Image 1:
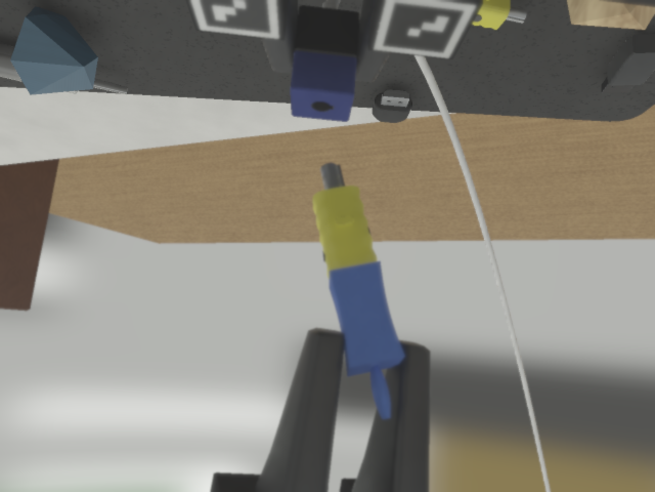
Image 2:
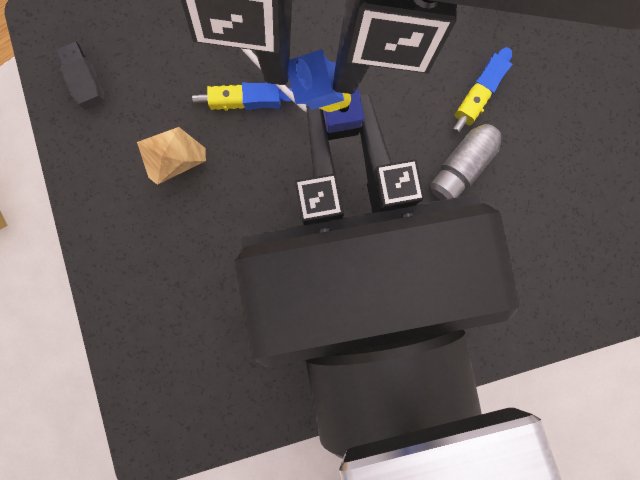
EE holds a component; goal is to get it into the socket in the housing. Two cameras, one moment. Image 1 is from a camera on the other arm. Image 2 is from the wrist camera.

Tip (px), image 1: (328, 167)
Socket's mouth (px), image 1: (321, 106)
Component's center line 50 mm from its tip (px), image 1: (376, 374)
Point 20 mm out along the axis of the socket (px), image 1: (314, 180)
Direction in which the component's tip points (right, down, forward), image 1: [-0.20, -0.90, 0.39]
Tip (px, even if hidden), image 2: (338, 96)
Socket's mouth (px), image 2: (343, 106)
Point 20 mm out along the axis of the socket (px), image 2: (346, 88)
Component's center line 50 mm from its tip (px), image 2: (307, 76)
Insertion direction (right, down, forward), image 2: [-0.03, 0.04, 1.00]
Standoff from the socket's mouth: 16.7 mm
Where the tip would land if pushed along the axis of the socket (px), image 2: (336, 110)
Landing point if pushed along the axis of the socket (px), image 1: (333, 105)

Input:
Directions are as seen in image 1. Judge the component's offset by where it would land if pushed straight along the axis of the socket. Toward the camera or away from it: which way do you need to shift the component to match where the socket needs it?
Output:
Away

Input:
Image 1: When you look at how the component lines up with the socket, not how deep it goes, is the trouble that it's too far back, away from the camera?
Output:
No

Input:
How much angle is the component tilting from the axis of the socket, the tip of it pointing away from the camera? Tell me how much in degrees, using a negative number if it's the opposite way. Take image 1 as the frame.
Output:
11

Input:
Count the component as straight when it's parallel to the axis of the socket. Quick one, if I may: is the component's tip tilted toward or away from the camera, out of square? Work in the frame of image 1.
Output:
Away

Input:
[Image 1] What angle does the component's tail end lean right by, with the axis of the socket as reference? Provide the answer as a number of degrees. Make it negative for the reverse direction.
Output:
15

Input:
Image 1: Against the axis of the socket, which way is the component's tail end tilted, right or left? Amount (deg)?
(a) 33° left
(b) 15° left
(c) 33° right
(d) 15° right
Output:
d

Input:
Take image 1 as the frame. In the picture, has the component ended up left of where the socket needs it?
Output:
No

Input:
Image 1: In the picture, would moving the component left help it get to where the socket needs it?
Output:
Yes

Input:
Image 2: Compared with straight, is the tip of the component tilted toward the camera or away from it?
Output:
The tip is tilted 15° away from the camera.

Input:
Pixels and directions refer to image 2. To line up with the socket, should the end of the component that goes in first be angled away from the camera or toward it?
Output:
toward
